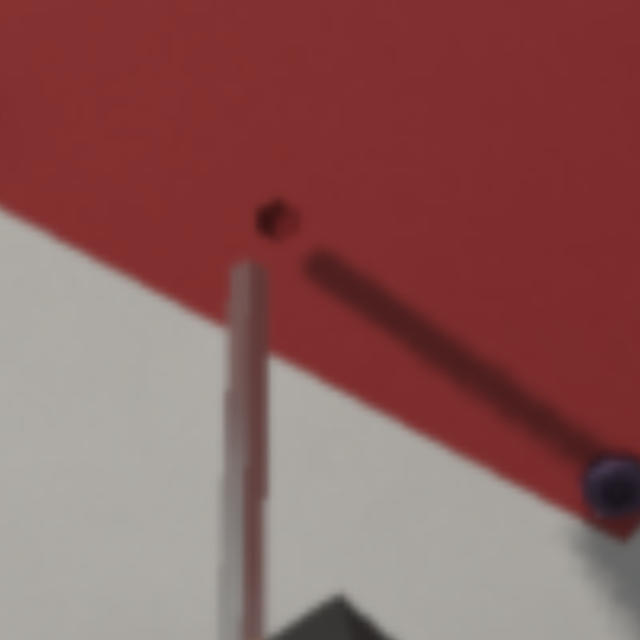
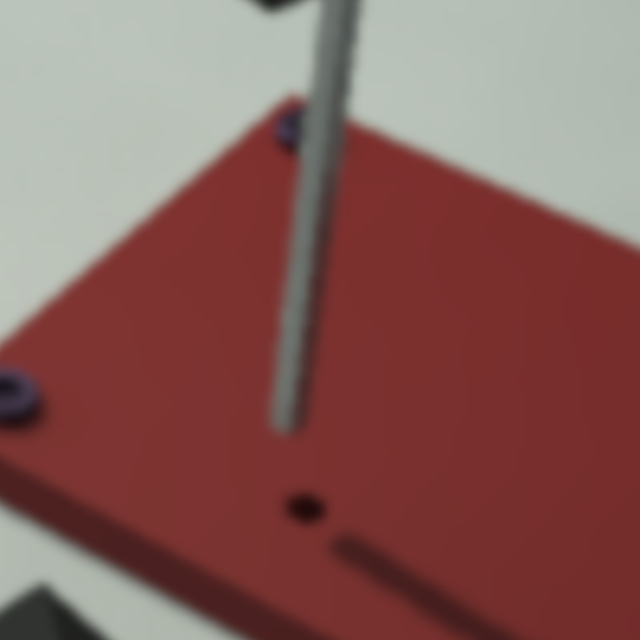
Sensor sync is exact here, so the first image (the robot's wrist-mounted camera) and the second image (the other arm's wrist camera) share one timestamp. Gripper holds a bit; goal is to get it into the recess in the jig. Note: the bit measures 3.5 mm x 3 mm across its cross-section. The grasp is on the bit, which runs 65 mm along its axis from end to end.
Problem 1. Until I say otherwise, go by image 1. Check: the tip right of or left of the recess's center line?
left
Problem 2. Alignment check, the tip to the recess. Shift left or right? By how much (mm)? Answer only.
right, 2.3 mm
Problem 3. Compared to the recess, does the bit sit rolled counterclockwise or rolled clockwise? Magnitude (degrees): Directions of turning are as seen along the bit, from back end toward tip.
Unclear from this view: somewhere between 31.0° clockwise and 9.0° counterclockwise. I'd look again from closer, or from another side.
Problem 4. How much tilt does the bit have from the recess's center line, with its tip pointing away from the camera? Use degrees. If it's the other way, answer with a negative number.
-0.7
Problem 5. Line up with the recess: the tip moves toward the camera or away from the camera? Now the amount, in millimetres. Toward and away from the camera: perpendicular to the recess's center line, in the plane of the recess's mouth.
away, 0.4 mm
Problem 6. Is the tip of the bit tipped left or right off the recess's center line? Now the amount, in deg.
right, 0.4°
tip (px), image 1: (249, 277)
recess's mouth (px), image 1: (278, 220)
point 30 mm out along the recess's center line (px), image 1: (281, 432)
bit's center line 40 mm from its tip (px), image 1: (242, 617)
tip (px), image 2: (288, 423)
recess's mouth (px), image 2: (305, 508)
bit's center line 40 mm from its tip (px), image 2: (336, 35)
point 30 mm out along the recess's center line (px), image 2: (343, 241)
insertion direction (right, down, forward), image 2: [0.03, 0.72, 0.70]
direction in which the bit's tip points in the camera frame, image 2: [0.04, 0.71, 0.70]
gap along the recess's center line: 9.6 mm
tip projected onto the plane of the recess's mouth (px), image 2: (278, 503)
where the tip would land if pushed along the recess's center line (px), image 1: (249, 217)
